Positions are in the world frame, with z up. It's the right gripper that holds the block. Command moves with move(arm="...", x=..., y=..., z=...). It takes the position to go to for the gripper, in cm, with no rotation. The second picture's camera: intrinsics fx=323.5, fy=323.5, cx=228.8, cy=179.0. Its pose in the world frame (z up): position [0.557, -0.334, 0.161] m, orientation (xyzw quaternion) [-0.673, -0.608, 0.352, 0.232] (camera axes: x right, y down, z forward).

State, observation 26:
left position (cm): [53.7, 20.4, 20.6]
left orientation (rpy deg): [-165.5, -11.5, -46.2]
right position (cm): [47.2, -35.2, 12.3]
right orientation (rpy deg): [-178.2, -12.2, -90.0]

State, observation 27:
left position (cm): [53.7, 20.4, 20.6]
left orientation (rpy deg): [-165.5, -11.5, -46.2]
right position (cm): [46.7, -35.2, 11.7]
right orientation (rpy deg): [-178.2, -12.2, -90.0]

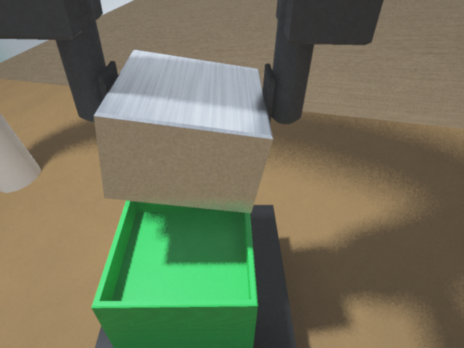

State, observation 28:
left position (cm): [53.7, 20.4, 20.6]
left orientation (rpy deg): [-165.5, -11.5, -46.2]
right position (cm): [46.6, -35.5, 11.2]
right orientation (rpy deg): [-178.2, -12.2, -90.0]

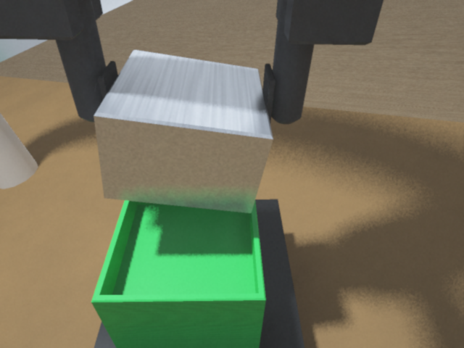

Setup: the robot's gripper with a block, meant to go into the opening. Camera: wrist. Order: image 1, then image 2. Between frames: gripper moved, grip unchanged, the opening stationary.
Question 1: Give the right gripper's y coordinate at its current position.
-35.5 cm
